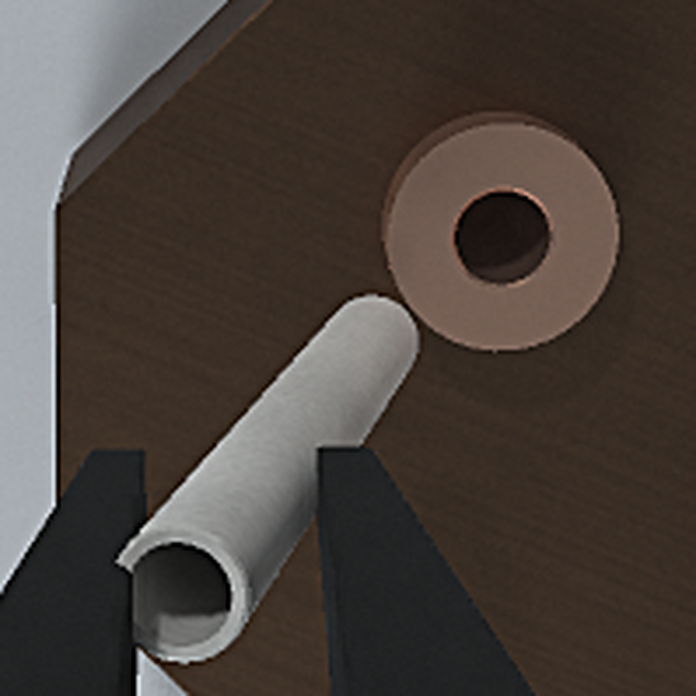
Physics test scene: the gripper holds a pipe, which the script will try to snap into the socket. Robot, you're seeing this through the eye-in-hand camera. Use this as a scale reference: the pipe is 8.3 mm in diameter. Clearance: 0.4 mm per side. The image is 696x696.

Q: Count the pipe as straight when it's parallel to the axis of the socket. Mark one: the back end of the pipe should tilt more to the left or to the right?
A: right
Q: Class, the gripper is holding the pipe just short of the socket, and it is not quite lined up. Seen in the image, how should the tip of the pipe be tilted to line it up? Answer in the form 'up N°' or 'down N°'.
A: up 4°
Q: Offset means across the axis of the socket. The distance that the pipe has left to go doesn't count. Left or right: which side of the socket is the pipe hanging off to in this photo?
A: left
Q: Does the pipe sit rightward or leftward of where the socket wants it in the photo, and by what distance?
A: Leftward, 13.1 mm
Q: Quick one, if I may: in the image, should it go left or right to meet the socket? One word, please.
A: right
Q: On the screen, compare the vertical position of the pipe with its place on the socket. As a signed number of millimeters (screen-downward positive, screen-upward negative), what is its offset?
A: +6.4 mm
